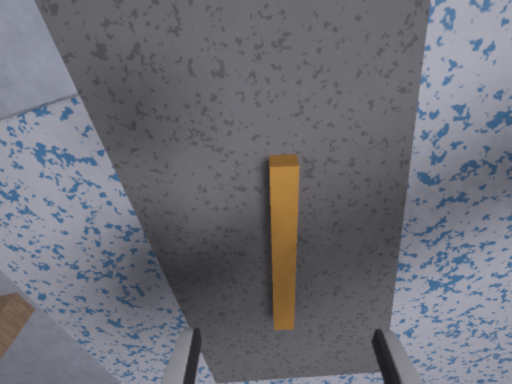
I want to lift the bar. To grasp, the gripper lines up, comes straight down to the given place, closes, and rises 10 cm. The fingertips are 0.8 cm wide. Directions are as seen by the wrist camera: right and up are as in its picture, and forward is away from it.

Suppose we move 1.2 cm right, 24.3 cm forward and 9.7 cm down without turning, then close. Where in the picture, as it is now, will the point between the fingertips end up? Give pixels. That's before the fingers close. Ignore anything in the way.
(276, 321)

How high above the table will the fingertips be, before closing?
1.2 cm

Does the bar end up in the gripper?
Yes

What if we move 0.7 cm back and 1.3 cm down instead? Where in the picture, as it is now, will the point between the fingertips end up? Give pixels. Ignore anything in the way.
(288, 379)

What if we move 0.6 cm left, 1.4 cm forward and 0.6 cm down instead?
(270, 334)
